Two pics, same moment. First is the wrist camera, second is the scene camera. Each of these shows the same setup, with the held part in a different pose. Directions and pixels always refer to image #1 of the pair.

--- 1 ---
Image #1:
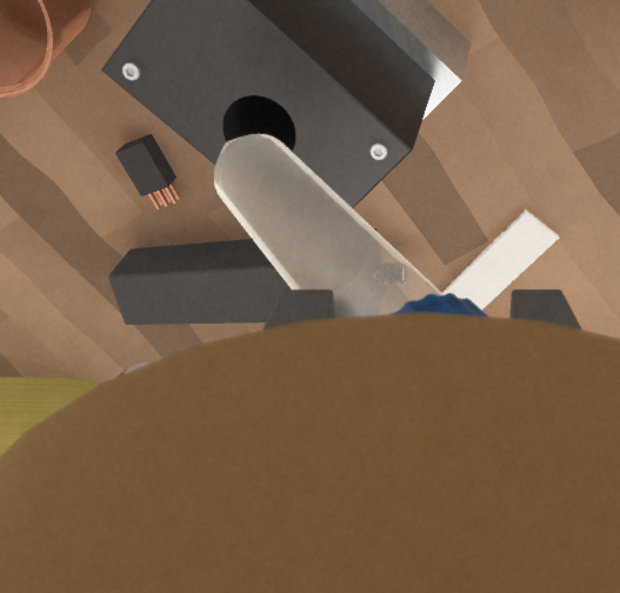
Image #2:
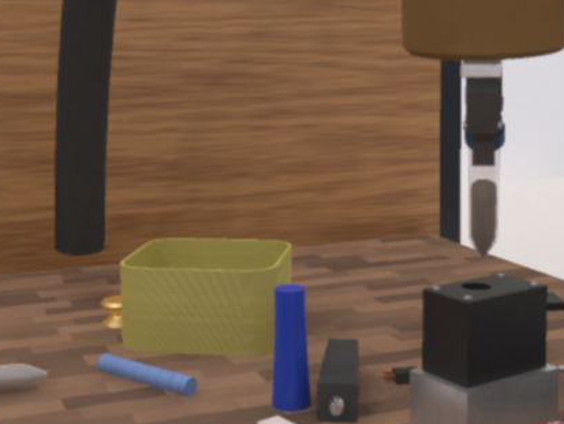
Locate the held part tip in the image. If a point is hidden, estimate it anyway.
[232, 149]
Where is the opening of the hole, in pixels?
[259, 131]
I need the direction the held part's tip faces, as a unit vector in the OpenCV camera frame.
[-0.46, -0.46, 0.76]
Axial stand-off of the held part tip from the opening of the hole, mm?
19 mm

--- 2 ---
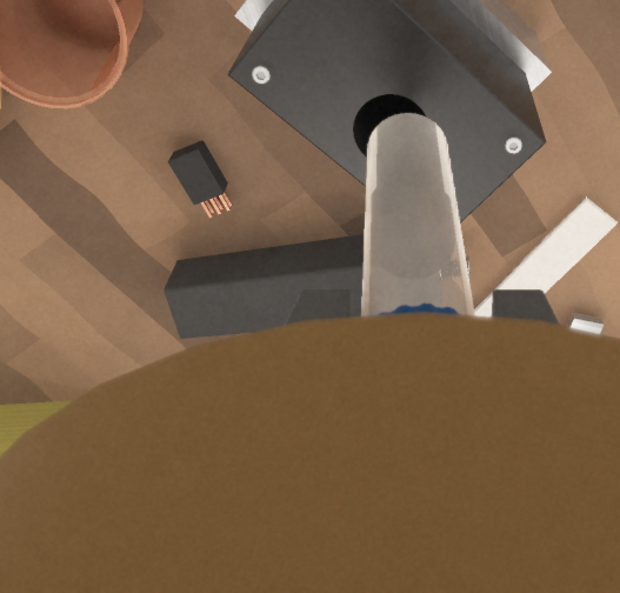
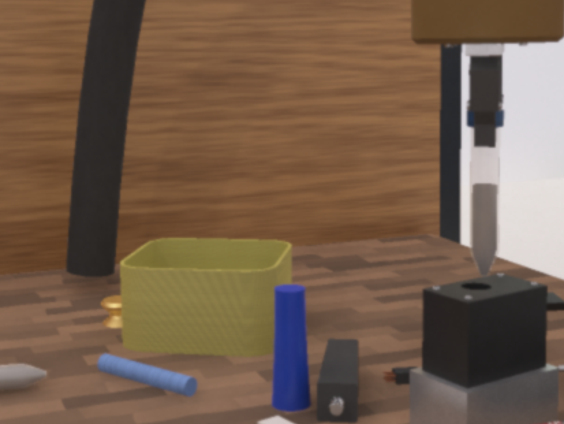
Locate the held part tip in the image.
[406, 124]
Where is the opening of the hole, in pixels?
[391, 131]
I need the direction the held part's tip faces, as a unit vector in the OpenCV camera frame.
[-0.04, -0.54, 0.84]
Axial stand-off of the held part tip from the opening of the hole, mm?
7 mm

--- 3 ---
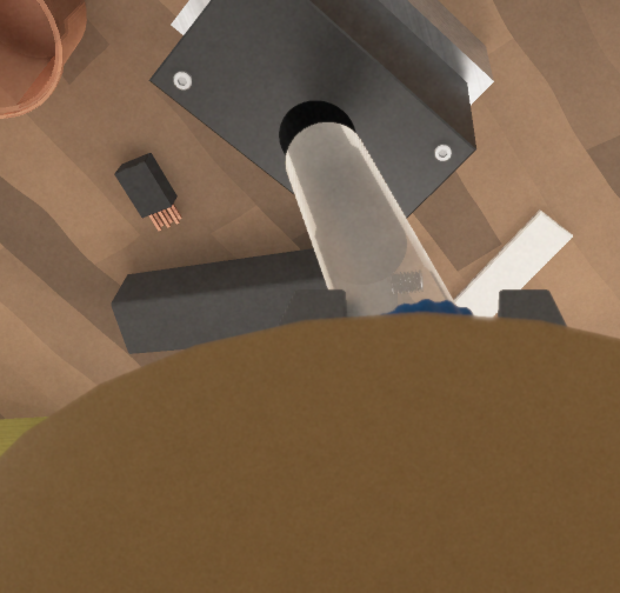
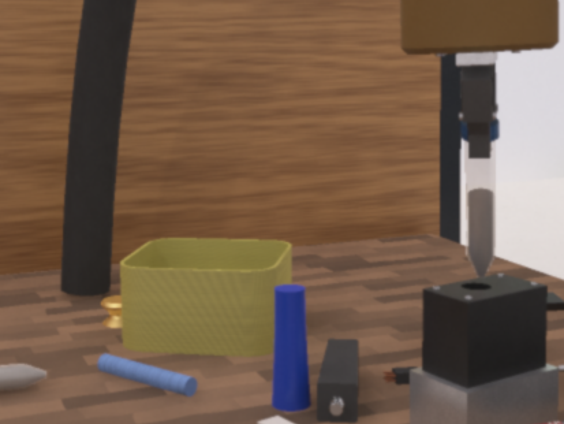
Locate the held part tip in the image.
[314, 135]
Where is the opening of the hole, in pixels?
[317, 138]
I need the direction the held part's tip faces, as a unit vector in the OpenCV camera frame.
[-0.26, -0.51, 0.82]
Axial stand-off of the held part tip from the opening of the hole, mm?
6 mm

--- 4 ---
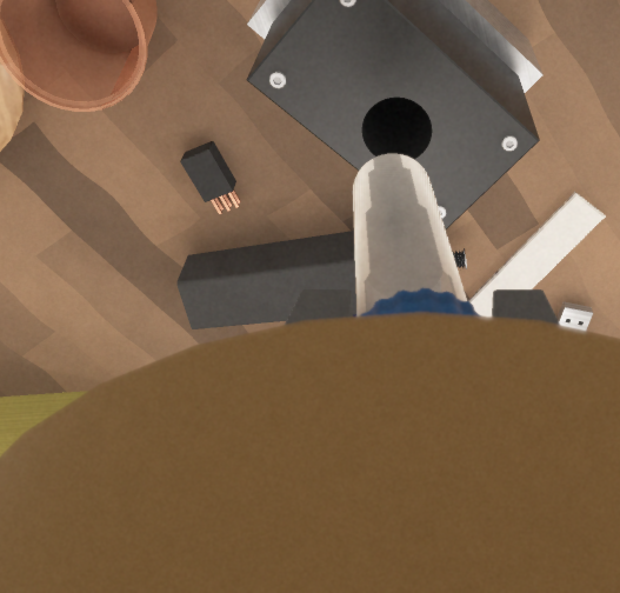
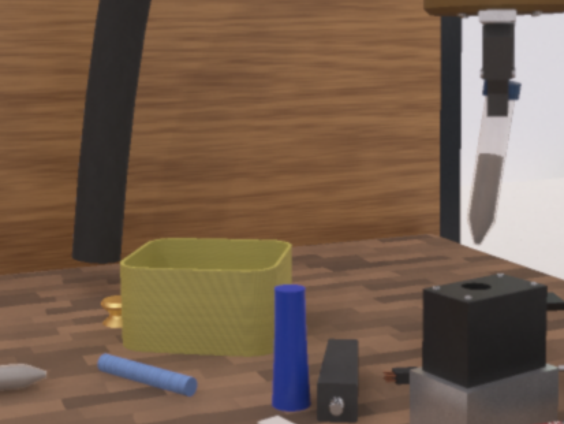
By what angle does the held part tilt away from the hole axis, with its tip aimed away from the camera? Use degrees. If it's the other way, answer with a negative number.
+8
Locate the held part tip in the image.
[388, 171]
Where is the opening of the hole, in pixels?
[397, 131]
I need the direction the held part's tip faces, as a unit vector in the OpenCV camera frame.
[-0.08, -0.42, 0.91]
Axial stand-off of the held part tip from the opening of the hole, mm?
25 mm

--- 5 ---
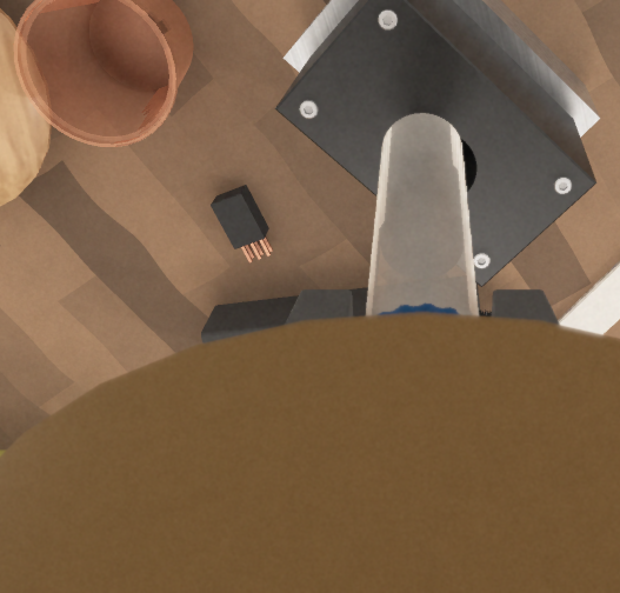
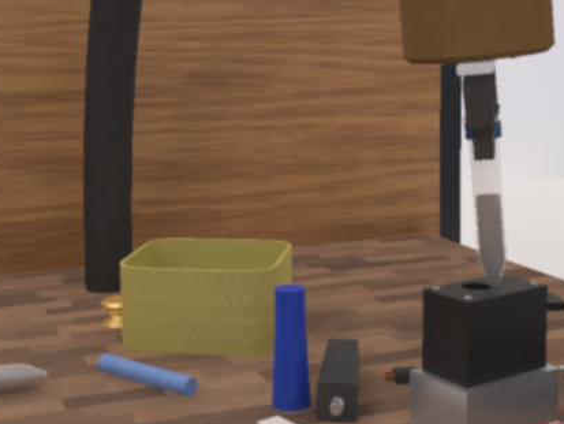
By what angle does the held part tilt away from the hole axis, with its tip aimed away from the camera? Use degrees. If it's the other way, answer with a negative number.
-4
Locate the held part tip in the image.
[422, 124]
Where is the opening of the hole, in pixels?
[438, 168]
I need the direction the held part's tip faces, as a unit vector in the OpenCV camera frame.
[0.00, -0.54, 0.84]
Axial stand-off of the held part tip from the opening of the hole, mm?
0 mm
